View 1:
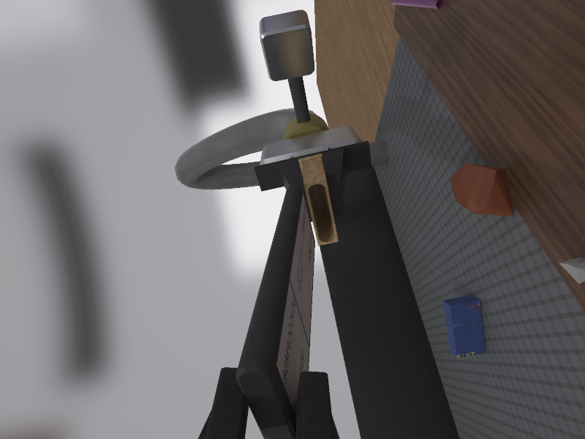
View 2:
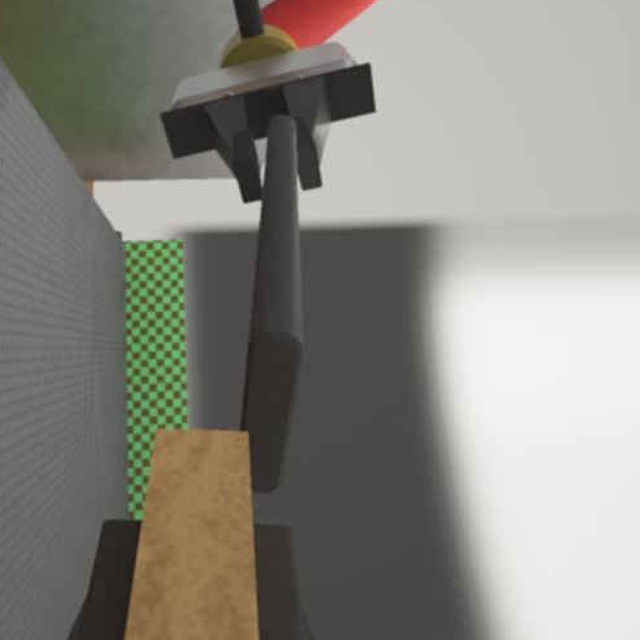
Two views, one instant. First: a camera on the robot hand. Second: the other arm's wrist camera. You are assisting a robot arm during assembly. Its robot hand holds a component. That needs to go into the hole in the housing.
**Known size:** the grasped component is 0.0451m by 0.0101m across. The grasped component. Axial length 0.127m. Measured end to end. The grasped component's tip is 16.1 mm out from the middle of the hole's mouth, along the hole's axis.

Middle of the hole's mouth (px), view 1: [322, 214]
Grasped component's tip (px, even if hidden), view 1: [301, 216]
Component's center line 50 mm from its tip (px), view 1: [294, 263]
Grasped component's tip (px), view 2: [266, 424]
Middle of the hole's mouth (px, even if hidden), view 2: [197, 532]
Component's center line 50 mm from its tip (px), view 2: [272, 282]
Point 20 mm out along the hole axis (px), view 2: [201, 449]
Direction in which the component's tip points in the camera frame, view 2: [-0.09, 0.52, -0.85]
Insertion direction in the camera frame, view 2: [0.01, 0.46, -0.89]
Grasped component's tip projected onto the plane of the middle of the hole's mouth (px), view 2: [272, 491]
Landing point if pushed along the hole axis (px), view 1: [300, 204]
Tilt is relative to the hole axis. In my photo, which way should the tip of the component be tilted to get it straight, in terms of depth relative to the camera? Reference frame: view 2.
Toward the camera
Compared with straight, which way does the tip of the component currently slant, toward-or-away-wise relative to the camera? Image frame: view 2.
Away from the camera
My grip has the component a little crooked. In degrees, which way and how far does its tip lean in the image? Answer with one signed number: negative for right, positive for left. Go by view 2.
6°
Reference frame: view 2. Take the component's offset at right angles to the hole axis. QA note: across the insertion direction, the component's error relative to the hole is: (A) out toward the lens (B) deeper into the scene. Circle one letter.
A
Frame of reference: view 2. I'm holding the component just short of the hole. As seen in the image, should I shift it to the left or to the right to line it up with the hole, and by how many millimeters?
To the left, 13.4 mm
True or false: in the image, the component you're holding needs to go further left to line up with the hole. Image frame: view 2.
True
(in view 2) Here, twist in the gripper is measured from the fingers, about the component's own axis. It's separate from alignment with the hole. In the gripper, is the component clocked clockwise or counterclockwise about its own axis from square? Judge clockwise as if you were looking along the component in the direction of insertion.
Counterclockwise
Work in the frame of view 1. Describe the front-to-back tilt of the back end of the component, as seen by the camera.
Leaning toward the camera
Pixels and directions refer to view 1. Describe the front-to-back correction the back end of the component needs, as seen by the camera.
Leaning away from the camera
